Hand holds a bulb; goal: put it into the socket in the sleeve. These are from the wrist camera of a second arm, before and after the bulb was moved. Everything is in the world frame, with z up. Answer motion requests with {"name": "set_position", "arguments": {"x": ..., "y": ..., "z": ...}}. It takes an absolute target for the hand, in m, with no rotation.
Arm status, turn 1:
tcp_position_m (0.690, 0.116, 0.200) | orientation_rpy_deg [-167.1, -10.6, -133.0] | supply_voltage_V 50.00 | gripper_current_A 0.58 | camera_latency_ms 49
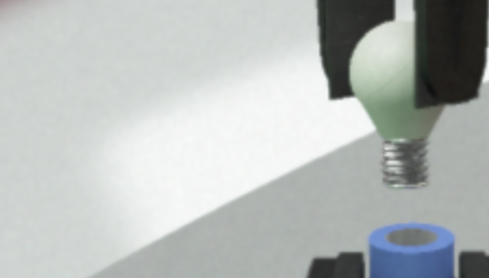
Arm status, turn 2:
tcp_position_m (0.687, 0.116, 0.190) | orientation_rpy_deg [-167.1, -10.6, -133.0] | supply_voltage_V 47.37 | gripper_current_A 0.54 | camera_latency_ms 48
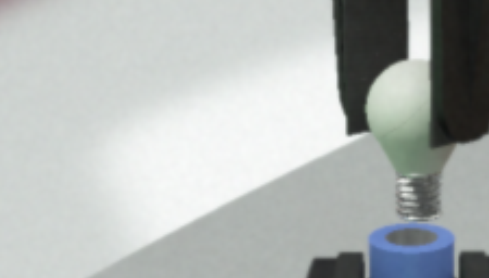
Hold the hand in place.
{"name": "set_position", "arguments": {"x": 0.687, "y": 0.116, "z": 0.190}}
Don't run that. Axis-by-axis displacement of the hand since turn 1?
(-0.003, 0.000, -0.010)
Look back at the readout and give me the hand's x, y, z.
(0.687, 0.116, 0.190)
